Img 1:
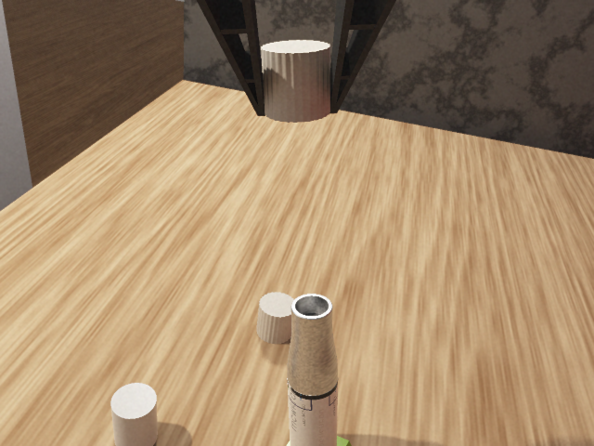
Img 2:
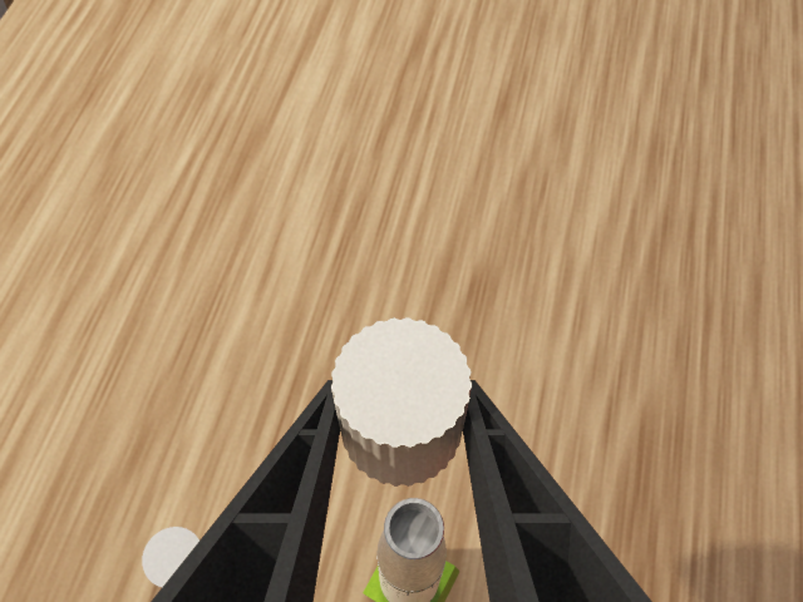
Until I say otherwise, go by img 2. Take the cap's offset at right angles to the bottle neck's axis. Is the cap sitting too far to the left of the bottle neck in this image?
Yes
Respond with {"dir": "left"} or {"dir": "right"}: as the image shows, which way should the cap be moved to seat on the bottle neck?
{"dir": "right"}
